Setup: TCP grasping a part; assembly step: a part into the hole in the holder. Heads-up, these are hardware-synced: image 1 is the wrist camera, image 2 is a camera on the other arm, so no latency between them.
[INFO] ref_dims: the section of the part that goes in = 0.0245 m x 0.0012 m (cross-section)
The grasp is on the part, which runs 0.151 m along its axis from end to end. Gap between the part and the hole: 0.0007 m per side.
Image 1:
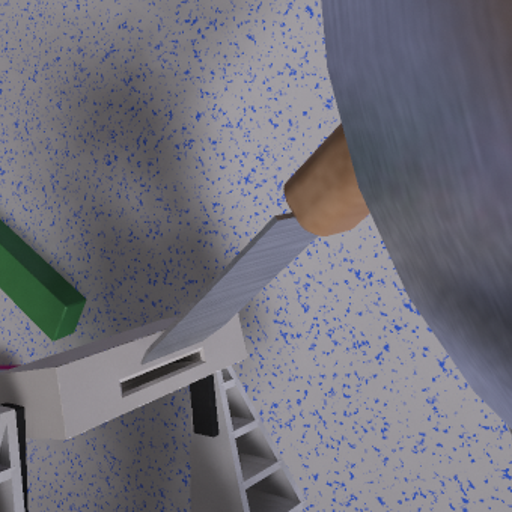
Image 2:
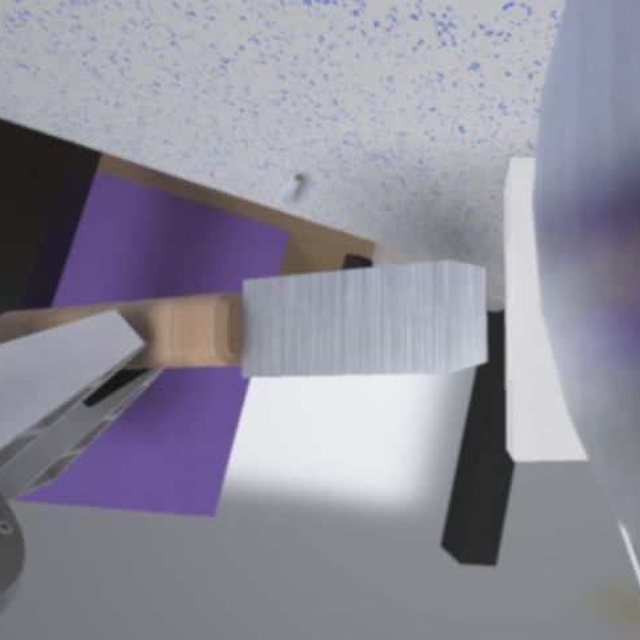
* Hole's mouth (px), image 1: (165, 370)
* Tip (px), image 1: (172, 351)
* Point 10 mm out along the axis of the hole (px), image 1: (188, 368)
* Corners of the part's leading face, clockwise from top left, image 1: (141, 362), (200, 339), (201, 341), (142, 364)
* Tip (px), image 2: (486, 314)
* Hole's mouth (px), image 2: (509, 312)
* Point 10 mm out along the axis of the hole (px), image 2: (460, 312)
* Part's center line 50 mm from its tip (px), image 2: (291, 326)
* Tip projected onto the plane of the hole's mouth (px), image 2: (507, 314)
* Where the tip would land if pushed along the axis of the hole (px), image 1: (163, 352)
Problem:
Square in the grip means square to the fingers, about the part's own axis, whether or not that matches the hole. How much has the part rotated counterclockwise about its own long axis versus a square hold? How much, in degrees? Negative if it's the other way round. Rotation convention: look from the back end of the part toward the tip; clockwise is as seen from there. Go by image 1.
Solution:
0
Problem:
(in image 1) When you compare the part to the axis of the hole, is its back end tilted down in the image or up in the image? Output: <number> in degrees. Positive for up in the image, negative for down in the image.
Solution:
22
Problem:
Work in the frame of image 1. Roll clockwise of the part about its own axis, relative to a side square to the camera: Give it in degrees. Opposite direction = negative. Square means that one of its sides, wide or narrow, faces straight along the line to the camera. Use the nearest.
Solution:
20
